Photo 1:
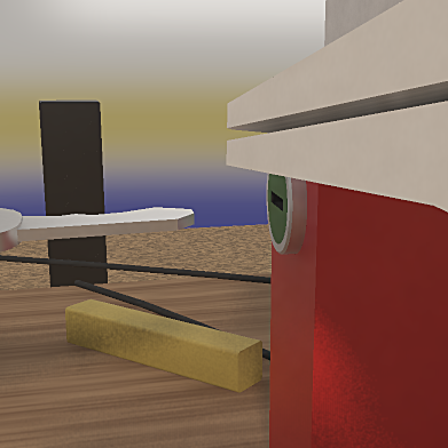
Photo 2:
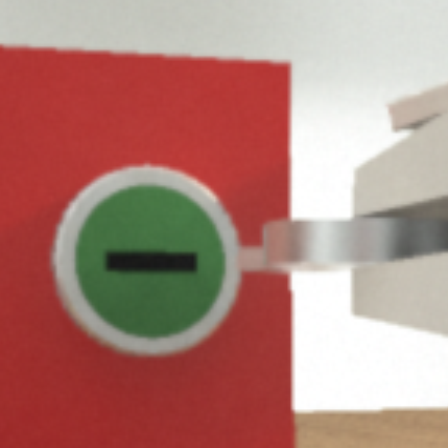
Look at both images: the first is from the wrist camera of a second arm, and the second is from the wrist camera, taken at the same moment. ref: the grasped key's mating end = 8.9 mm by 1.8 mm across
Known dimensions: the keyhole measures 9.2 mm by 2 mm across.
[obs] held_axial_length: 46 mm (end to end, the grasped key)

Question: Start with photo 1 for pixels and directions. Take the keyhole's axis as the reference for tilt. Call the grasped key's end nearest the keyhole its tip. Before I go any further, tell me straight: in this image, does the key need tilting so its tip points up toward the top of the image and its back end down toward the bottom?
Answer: No
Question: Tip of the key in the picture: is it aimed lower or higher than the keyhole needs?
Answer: higher
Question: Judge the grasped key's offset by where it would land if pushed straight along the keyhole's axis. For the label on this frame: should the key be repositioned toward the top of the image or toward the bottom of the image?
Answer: Top
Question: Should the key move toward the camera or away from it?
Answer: away
